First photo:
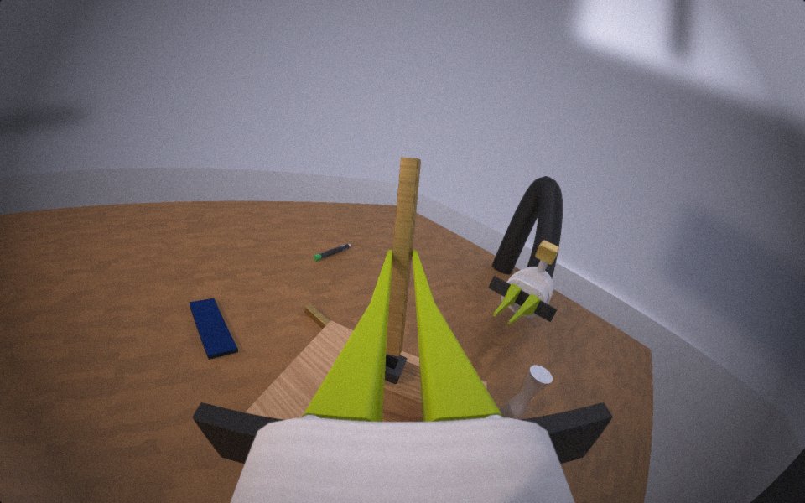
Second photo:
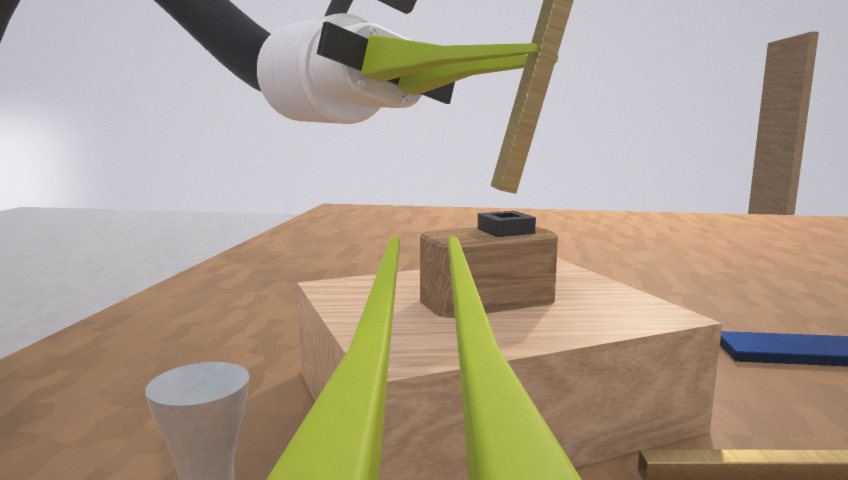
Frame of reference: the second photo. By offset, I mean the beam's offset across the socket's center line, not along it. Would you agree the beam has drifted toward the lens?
No

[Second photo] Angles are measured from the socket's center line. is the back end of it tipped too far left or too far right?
right

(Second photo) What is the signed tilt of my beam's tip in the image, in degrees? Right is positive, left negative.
-15°

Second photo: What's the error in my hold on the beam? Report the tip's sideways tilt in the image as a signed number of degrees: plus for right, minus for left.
-15°

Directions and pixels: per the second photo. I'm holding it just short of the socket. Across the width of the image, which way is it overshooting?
To the left.

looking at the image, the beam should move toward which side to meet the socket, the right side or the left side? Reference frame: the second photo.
the right side
